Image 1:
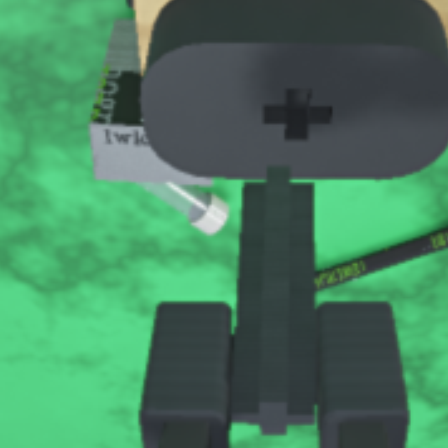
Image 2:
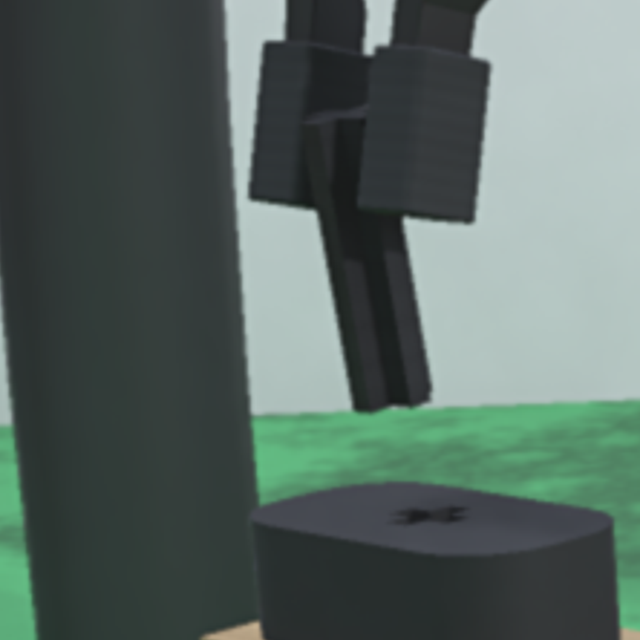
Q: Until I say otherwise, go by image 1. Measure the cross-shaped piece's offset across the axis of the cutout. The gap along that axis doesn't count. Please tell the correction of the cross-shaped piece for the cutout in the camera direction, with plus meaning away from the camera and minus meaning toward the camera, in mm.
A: -1.7 mm

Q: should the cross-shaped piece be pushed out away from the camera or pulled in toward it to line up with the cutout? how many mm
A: pulled in toward the camera, 1.7 mm

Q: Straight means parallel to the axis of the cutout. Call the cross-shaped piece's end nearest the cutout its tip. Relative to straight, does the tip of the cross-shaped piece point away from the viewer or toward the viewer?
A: toward

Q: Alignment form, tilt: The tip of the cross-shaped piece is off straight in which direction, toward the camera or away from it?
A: The tip is off straight by 6° toward the camera.

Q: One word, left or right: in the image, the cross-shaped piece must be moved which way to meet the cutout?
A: right

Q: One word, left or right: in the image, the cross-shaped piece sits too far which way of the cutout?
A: left

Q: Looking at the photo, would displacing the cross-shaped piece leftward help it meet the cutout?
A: No
